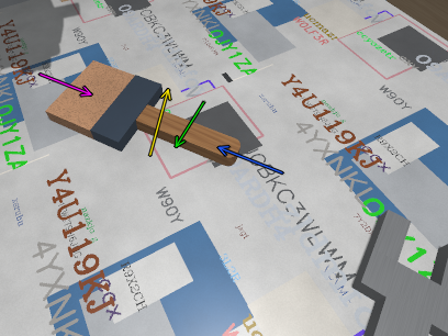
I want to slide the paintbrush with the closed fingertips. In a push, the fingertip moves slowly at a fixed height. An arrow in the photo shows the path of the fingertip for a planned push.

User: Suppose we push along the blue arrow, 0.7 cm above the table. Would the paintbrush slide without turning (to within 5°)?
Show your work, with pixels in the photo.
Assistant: The push goes from (282, 173) to (218, 147).
In the photo, it goes mostly left.
The center of mass is at (130, 111).
The push's line passes through the center of mass.
Pushing left, through the center of mass, slides it with almost no turn.
Answer: Yes
